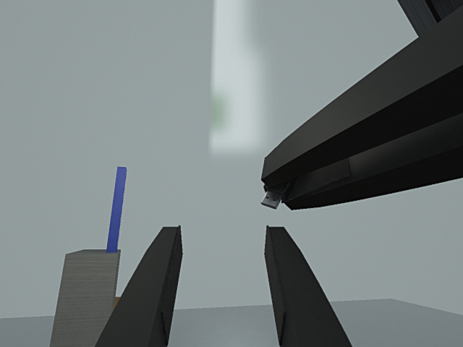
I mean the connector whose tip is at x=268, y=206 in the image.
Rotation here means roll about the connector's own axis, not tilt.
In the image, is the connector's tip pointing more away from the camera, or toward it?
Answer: Toward

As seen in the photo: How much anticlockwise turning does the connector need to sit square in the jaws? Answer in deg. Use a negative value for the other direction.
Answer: 30

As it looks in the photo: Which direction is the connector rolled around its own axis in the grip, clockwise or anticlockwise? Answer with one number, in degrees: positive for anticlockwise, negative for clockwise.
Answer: -30

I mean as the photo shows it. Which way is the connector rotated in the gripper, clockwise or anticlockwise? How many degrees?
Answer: Clockwise, 30°

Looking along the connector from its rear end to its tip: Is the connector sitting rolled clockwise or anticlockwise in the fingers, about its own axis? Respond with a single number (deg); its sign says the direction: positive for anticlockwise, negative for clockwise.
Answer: 30
